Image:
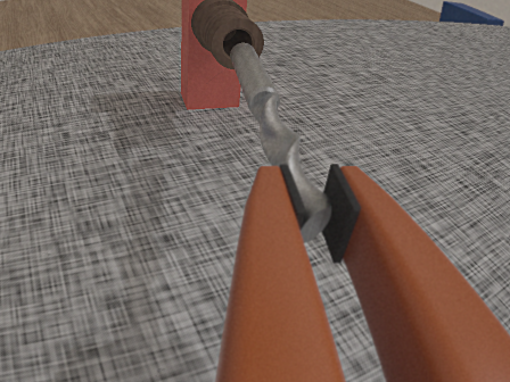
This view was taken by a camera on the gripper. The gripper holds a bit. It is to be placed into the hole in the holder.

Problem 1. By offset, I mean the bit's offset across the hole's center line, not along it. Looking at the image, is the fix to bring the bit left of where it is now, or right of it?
The fix is to bring it right.
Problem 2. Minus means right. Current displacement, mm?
1 mm
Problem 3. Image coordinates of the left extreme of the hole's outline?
(223, 44)
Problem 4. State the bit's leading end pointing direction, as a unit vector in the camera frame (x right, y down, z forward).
[0.00, -0.56, 0.83]
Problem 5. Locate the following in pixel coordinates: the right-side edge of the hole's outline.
(252, 44)
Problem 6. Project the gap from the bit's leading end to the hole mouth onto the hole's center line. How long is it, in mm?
11 mm
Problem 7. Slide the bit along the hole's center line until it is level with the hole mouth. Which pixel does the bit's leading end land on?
(235, 46)
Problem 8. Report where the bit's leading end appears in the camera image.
(242, 54)
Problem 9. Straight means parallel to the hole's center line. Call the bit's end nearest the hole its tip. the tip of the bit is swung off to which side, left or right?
right
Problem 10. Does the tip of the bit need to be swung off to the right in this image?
No.
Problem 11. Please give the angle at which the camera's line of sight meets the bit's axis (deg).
22°
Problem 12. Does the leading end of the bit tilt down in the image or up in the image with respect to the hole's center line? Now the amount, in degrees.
0°
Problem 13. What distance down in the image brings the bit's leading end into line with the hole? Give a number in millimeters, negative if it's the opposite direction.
-1
